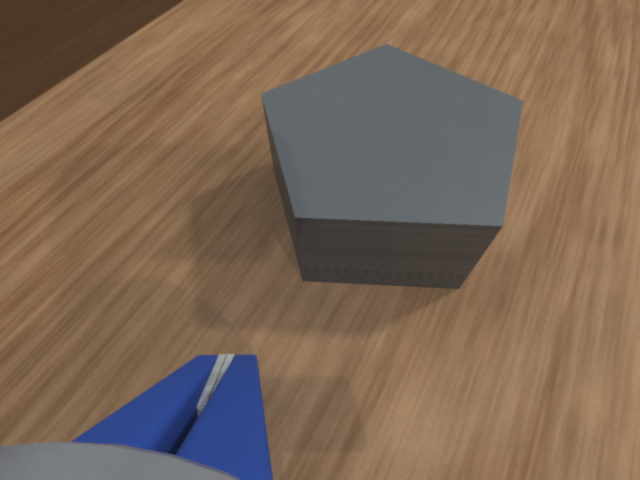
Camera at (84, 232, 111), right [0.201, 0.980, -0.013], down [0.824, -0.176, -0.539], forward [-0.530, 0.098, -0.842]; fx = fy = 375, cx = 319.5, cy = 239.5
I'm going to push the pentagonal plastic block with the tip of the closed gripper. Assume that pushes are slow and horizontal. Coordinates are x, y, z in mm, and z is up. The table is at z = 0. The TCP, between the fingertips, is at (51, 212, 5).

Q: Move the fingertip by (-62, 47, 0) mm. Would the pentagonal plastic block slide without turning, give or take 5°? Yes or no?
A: No

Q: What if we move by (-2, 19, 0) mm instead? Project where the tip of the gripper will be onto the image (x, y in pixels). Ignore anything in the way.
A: (292, 339)

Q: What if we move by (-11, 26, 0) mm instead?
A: (312, 306)
